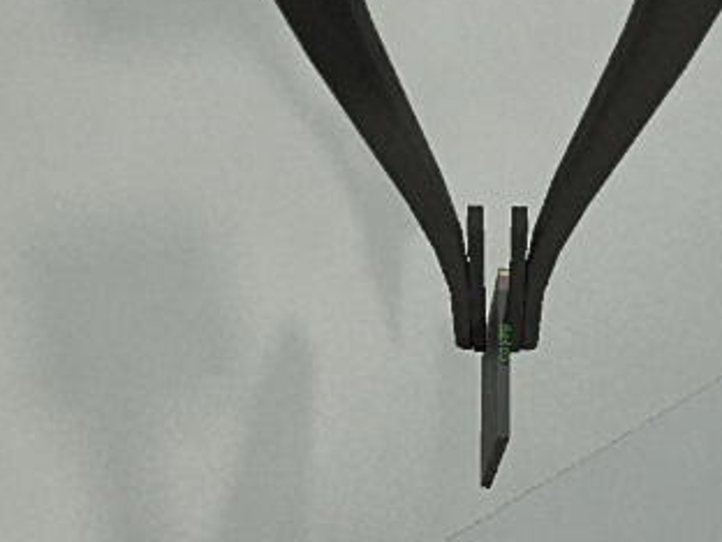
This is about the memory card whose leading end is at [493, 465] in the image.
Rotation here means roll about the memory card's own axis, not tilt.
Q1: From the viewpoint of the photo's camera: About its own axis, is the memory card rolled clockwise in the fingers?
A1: Yes
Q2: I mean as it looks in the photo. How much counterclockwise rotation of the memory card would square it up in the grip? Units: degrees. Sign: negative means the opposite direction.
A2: 8
